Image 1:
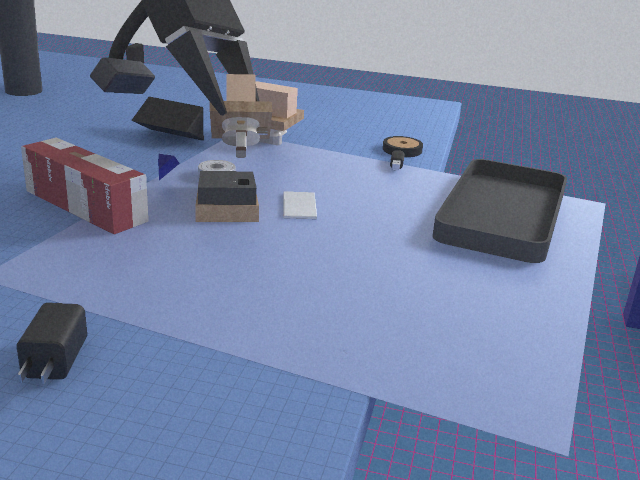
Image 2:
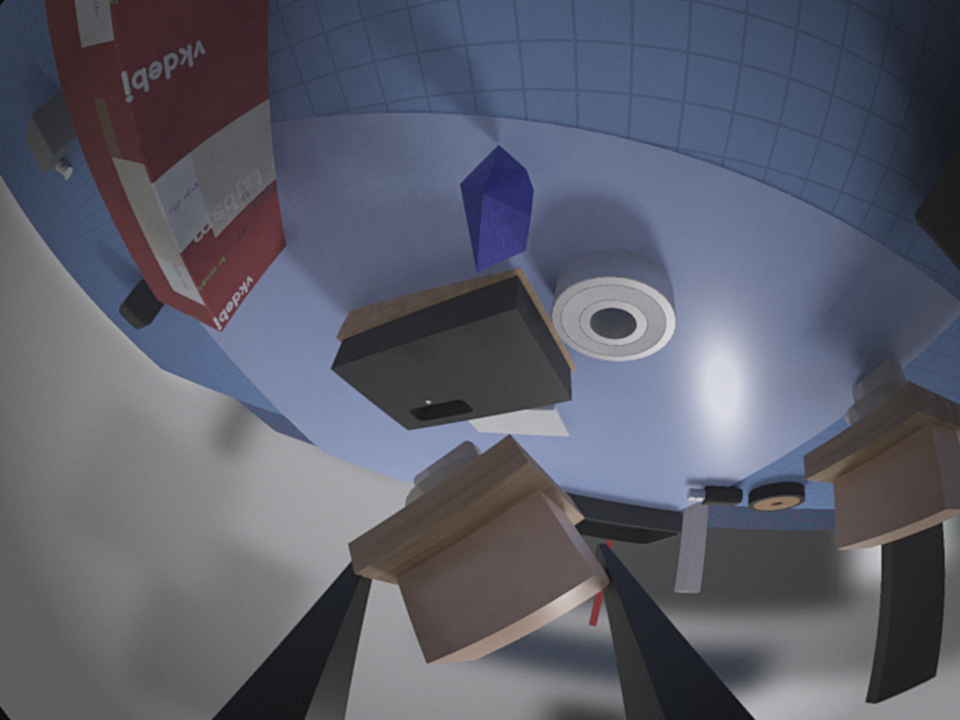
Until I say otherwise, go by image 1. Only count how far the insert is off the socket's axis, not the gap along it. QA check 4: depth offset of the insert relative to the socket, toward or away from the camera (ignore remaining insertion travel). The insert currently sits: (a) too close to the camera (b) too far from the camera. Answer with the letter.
b
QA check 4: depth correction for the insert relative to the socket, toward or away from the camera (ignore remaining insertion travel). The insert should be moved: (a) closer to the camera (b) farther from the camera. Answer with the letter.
a
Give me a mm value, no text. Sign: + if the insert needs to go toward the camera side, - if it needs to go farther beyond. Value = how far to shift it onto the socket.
9.0
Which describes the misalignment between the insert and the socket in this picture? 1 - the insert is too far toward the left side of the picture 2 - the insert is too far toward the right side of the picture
1
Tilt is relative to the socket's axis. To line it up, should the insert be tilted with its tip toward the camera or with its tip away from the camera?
Tilt it 32° with its tip away from the camera.
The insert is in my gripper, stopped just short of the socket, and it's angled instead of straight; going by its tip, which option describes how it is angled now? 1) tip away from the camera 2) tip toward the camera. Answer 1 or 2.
2
